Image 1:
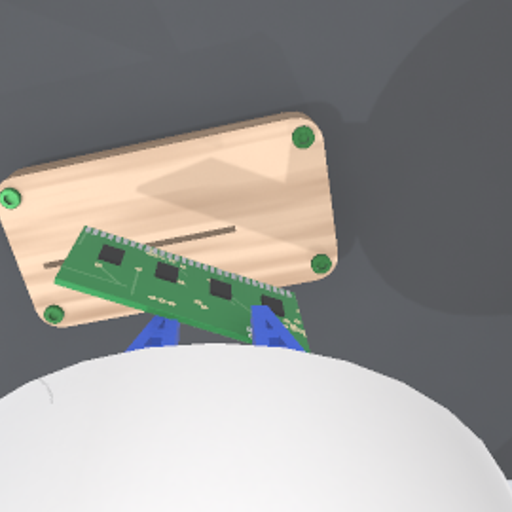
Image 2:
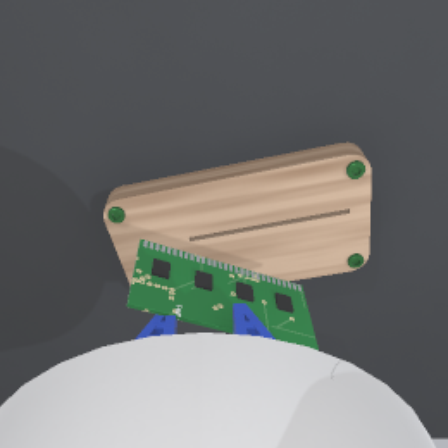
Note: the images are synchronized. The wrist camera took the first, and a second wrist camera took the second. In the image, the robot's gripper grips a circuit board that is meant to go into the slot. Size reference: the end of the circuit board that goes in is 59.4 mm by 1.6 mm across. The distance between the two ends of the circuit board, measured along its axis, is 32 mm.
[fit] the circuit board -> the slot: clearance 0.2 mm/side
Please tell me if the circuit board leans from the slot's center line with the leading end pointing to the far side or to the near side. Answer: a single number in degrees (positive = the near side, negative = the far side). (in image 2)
0
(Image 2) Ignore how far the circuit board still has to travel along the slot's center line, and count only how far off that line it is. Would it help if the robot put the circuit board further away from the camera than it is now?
No
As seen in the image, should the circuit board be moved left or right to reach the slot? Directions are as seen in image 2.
Right
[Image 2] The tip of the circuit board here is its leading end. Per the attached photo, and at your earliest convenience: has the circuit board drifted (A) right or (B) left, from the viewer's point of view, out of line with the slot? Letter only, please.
B
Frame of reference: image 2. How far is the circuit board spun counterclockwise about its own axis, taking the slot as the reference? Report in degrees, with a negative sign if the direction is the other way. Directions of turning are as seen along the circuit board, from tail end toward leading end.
-31
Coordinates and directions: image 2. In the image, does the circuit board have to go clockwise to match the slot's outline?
No.
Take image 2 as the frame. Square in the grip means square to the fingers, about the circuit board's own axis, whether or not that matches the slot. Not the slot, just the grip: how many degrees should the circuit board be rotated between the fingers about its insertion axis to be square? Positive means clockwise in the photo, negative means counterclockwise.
-19°
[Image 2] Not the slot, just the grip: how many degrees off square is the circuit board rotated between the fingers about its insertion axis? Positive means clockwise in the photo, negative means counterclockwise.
19°
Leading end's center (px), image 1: (191, 262)
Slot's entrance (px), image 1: (138, 247)
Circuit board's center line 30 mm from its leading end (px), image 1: (186, 316)
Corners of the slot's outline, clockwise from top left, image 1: (44, 263), (232, 226), (234, 232), (46, 268)
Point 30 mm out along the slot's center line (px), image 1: (124, 292)
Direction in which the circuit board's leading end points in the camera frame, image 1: [0.00, -0.45, 0.89]
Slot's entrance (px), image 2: (267, 225)
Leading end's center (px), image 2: (223, 264)
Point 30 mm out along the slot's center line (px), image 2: (277, 275)
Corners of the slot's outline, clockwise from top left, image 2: (190, 237), (347, 209), (347, 213), (191, 241)
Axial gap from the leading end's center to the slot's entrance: 19.2 mm
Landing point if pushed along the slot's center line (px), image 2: (222, 234)
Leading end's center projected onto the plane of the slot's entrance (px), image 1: (194, 236)
